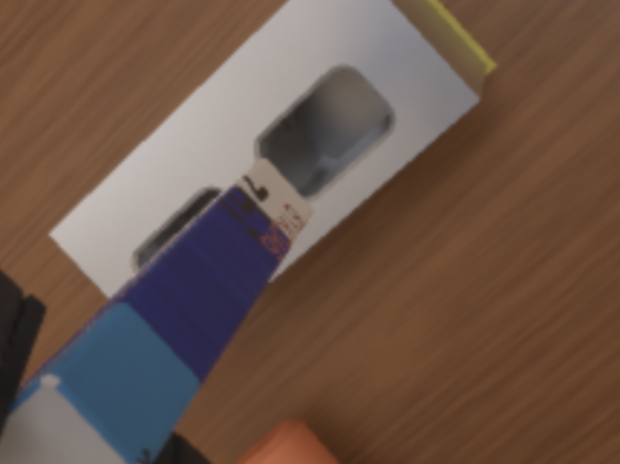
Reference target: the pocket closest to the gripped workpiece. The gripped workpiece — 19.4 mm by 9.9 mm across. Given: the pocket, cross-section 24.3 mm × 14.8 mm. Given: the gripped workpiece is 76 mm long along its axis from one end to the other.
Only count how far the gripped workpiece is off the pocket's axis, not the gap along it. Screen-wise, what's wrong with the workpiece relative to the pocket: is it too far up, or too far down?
It's too far up on the screen.
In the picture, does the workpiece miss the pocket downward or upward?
It misses upward in the picture.
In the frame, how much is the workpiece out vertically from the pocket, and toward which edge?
1.5 mm, toward the top edge
